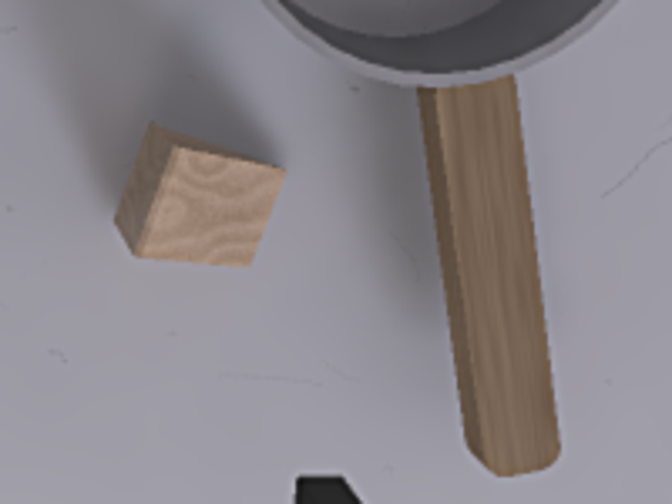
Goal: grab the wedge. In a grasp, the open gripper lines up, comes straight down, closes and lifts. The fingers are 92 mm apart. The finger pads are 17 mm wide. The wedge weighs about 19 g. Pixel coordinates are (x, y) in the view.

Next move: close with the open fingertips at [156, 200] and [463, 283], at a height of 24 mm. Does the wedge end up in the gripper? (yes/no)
no
